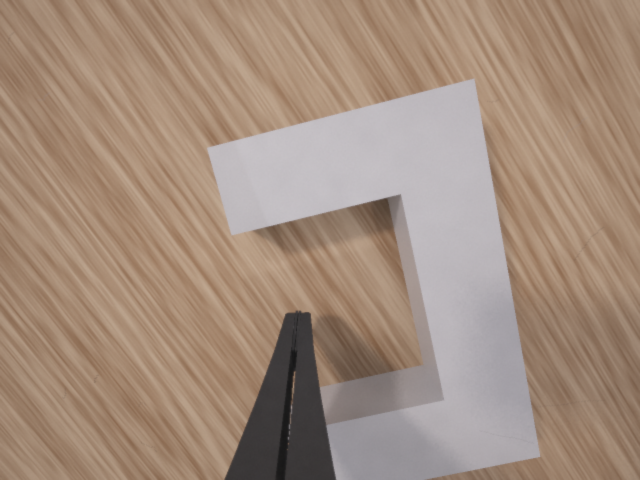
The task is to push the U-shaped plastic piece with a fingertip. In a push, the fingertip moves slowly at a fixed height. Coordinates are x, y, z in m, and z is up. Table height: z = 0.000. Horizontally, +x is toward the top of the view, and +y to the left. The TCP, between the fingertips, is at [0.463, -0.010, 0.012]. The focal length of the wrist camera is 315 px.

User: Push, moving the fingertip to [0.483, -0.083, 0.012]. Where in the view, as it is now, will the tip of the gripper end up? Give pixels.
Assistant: [516, 265]

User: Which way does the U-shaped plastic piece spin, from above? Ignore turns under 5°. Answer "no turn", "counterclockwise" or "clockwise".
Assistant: no turn
